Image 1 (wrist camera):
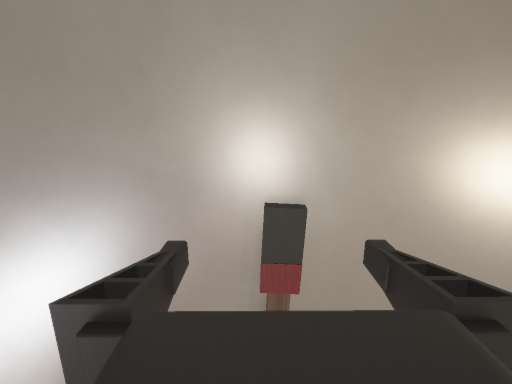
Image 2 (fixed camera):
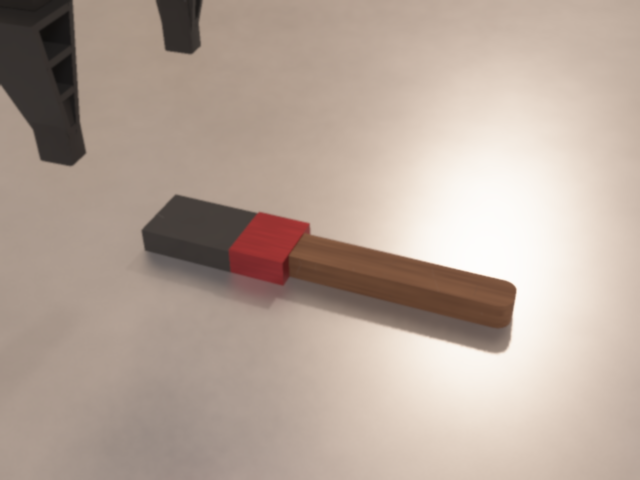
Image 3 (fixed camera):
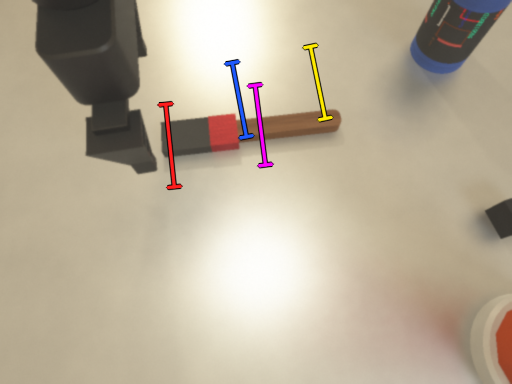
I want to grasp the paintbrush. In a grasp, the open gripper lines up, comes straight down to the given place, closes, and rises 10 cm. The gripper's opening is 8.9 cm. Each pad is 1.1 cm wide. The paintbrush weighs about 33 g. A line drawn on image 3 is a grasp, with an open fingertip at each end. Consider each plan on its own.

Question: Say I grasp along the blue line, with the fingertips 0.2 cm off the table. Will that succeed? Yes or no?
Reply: No

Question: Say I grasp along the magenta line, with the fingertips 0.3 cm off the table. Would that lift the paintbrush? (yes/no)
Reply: yes

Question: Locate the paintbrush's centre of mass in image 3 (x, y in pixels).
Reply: (241, 130)

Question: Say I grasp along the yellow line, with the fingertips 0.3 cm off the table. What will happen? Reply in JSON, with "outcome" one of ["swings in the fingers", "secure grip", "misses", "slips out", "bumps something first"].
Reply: {"outcome": "bumps something first"}
